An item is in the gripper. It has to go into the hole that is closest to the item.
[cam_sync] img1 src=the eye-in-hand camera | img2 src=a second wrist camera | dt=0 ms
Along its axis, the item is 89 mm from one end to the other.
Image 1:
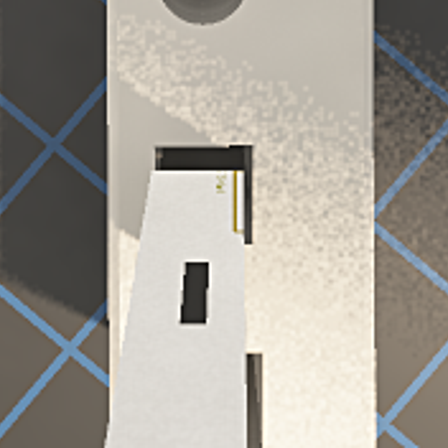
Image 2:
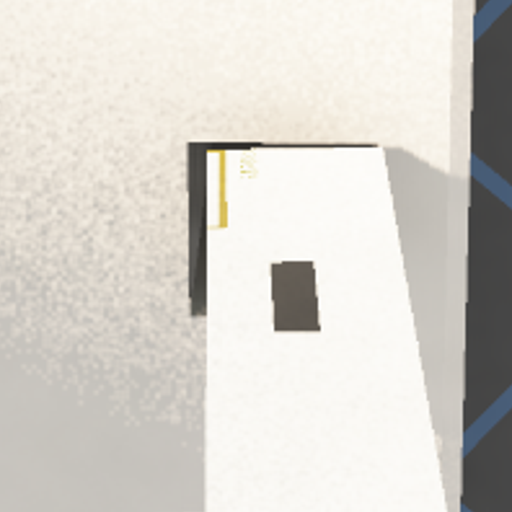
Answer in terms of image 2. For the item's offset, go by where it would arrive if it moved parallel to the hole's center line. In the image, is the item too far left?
No
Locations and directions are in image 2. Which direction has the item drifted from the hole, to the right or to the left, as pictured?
It has drifted to the right.
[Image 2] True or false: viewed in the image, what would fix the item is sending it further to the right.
False
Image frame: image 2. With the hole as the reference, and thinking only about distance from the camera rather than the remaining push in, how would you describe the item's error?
Closer to the camera than the target
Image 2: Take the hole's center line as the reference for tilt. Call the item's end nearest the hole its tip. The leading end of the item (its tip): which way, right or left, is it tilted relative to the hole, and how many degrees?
Left, 3°
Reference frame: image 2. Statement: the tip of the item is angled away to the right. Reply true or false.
false
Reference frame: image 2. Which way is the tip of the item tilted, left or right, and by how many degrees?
Left, 3 degrees
